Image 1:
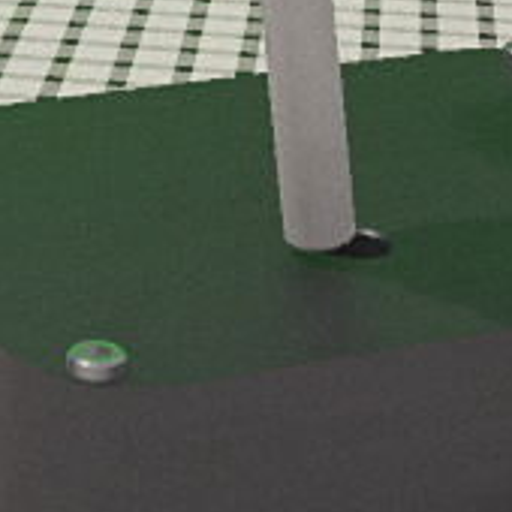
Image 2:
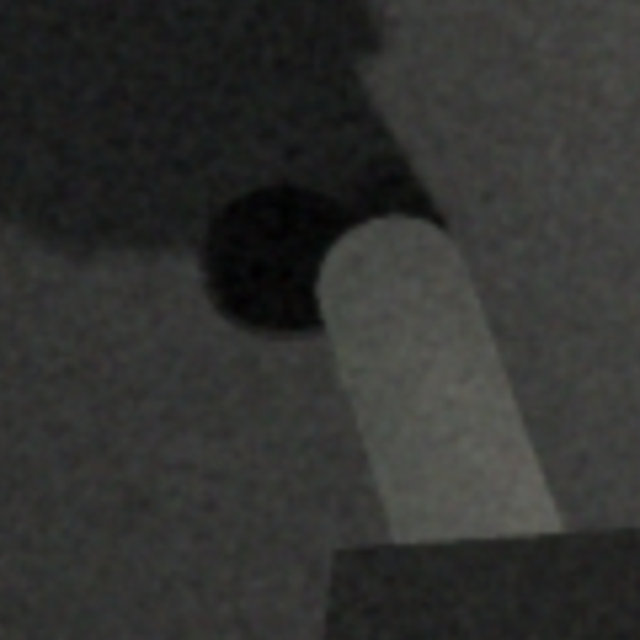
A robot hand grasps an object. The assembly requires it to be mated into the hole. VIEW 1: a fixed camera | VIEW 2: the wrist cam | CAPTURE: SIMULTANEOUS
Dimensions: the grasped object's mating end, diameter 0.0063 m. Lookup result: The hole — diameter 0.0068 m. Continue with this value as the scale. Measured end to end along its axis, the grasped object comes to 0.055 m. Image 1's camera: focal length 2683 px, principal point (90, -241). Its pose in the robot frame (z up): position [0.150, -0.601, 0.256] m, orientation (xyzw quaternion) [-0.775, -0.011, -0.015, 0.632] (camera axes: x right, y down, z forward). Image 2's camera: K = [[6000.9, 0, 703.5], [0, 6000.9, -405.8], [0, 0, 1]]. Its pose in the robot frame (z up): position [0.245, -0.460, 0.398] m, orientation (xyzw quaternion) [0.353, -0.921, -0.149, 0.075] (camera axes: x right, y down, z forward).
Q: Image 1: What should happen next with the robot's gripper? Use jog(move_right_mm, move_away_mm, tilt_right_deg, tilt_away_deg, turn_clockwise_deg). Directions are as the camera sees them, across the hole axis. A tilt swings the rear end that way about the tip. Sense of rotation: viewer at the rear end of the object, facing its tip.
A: jog(3.0, 3.4, 8, 6, 0)
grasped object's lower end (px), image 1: (320, 237)
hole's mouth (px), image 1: (352, 243)
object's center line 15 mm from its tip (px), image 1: (305, 83)
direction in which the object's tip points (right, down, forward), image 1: [0.11, 0.95, 0.29]
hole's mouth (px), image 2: (285, 263)
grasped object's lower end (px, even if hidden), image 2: (390, 278)
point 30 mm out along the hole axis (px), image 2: (258, 605)
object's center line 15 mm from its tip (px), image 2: (448, 449)
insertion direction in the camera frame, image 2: [-0.03, -0.33, 0.94]
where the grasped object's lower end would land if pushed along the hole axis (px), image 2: (390, 261)
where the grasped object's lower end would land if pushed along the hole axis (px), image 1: (319, 254)
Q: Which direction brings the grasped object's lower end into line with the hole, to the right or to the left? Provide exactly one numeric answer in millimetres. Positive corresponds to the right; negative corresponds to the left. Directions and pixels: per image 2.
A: -4.5
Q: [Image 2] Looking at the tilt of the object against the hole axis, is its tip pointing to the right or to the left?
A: left
